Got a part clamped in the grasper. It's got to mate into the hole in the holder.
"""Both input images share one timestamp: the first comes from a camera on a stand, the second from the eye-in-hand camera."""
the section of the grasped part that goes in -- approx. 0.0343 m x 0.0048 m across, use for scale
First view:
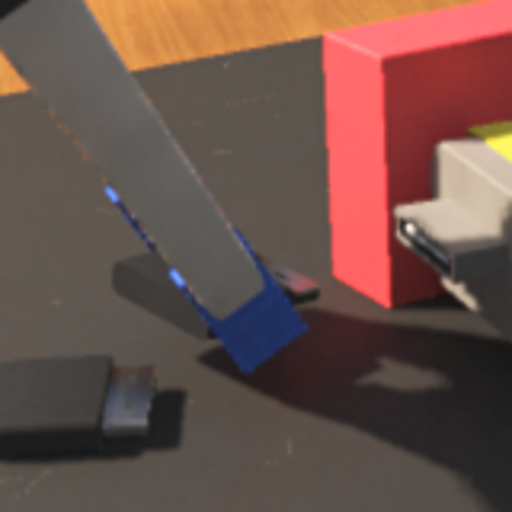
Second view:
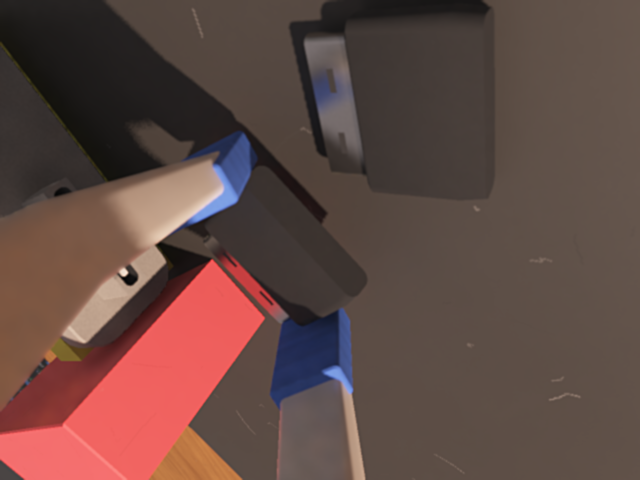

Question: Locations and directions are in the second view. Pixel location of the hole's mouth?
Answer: (98, 238)
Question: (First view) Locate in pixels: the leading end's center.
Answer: (276, 271)
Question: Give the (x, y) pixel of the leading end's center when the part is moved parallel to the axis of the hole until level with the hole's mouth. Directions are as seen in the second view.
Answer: (187, 288)
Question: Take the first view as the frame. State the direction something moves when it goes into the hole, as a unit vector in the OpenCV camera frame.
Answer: [0.90, -0.15, 0.42]
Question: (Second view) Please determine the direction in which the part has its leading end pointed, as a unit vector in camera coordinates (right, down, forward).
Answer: [-0.49, 0.36, 0.79]
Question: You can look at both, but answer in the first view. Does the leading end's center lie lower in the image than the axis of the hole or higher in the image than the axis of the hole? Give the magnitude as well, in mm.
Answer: 0.0 mm
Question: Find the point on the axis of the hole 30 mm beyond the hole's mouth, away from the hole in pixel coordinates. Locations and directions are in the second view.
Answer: (157, 220)
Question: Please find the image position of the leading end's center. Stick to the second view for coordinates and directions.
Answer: (246, 279)
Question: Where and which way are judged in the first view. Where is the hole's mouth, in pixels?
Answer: (424, 245)
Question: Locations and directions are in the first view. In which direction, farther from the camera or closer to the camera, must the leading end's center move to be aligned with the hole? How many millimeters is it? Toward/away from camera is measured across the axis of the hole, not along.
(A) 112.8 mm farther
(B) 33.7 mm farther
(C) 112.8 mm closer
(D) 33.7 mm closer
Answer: D
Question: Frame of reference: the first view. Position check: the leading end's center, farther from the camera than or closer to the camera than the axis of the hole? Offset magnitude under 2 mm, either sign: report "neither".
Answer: farther
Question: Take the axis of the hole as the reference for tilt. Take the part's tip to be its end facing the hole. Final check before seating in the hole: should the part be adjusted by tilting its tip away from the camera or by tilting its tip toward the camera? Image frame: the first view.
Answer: It should be adjusted by tilting its tip 21° toward the camera.
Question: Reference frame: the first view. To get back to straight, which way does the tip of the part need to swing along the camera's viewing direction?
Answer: Toward the camera
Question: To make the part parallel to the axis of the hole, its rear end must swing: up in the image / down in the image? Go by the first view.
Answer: up
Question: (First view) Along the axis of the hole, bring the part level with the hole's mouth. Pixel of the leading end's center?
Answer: (380, 253)
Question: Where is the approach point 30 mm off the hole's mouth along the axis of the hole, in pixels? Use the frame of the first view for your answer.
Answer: (312, 265)
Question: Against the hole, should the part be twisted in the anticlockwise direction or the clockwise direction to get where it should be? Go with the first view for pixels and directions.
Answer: anticlockwise
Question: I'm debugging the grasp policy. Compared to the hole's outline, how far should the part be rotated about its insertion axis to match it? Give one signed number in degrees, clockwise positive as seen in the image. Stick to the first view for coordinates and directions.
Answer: -4°
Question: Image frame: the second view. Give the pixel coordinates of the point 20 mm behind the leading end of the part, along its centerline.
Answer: (275, 256)
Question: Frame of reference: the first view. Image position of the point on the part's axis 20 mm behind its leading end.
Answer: (216, 286)
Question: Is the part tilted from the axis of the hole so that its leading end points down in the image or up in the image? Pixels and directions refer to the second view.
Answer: down
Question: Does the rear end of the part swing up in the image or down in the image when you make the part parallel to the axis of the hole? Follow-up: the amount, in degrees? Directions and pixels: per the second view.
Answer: 15 deg down
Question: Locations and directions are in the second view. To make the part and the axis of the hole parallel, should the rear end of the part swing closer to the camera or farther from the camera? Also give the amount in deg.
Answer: 15 deg farther
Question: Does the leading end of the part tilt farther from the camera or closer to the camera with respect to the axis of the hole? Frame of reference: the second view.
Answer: farther
